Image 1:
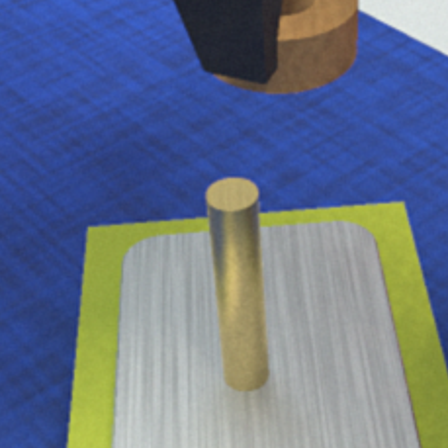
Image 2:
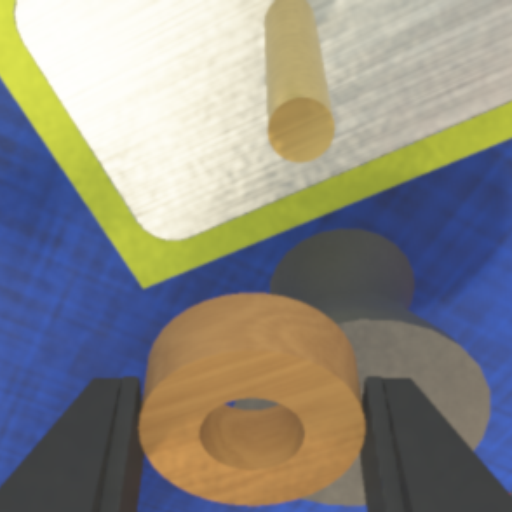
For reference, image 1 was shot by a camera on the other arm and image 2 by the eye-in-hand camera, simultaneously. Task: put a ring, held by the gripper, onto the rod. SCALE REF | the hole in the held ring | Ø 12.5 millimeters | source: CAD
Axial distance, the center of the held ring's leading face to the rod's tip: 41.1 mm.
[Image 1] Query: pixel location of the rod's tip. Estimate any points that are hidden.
[232, 194]

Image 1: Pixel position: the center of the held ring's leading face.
[278, 50]

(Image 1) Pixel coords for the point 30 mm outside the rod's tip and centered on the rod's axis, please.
[221, 67]

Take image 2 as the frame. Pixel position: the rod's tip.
[301, 130]

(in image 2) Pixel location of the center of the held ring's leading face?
[252, 376]

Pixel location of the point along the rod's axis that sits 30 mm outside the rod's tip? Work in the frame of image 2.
[311, 231]

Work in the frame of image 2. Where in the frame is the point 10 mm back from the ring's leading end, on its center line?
[252, 433]

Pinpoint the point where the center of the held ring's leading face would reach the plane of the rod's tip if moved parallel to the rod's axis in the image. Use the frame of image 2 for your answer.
[252, 215]

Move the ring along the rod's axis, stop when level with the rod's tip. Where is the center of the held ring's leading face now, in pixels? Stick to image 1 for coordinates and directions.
[287, 232]

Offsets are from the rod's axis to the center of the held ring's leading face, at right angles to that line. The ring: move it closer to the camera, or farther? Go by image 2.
Closer

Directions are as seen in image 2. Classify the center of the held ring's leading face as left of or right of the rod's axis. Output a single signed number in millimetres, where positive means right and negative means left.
-8

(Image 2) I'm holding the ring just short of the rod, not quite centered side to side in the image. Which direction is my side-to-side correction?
Rightward.
